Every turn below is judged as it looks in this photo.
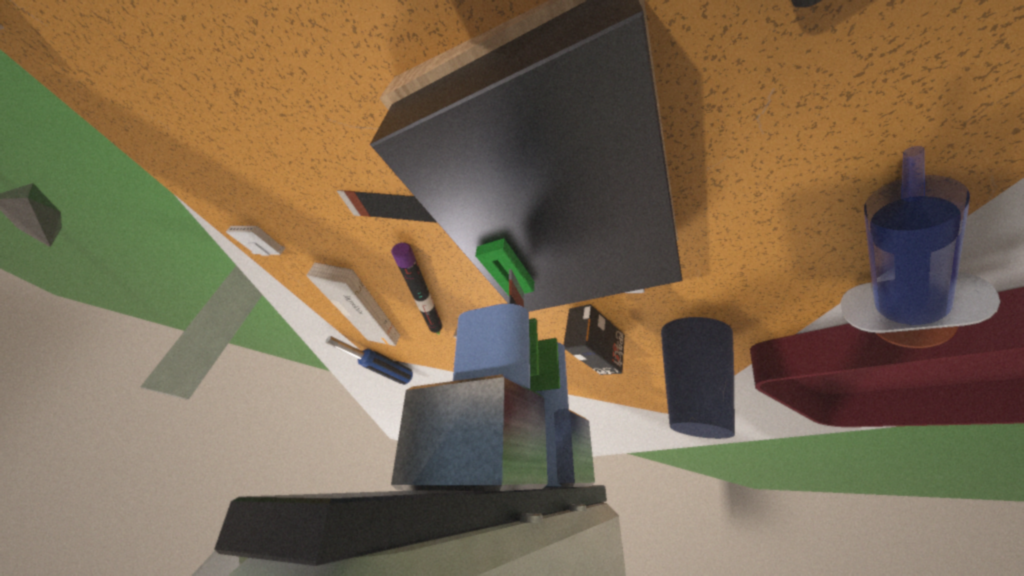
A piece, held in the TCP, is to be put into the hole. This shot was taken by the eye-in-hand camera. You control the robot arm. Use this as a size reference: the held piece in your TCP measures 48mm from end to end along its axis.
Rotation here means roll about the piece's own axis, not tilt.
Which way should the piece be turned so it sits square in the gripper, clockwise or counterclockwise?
counterclockwise

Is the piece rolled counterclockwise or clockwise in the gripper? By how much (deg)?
clockwise, 10°
